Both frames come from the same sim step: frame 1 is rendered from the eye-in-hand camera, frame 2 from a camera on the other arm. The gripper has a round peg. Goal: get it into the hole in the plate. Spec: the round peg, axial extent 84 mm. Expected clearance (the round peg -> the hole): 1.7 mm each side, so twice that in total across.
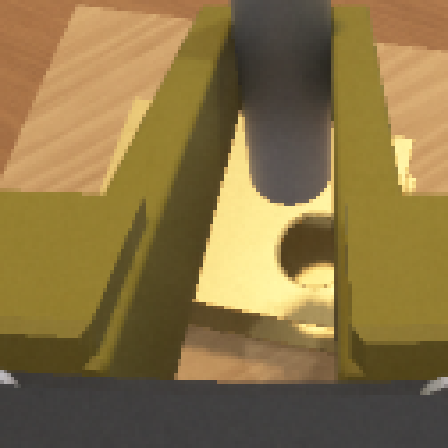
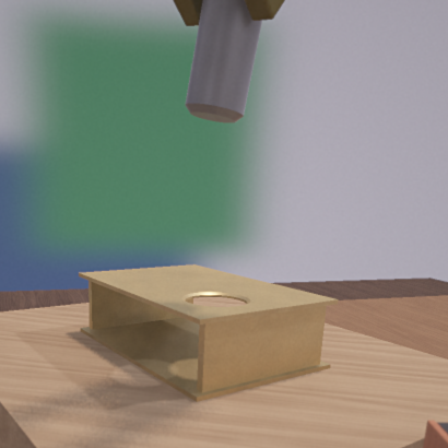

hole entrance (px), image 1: [316, 249]
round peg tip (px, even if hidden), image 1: [290, 176]
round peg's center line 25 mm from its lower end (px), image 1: [286, 106]
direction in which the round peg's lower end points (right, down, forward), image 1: [-0.01, 0.69, 0.73]
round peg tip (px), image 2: [212, 117]
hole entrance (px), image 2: [216, 299]
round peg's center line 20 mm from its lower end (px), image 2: [226, 46]
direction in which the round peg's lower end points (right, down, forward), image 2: [-0.18, 0.95, 0.25]
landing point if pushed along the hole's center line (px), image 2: [205, 302]
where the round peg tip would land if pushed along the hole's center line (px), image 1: [319, 272]

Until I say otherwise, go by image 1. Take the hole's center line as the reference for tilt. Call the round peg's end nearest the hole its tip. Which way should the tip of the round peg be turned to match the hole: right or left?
Right

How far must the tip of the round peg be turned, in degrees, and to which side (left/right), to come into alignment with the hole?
7.3 degrees, right

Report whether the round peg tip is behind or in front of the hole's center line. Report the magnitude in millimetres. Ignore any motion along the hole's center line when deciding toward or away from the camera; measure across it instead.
in front, 7 mm

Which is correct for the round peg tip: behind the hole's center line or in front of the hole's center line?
in front

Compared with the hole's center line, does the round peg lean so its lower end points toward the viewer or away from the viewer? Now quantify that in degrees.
toward, 4.8°
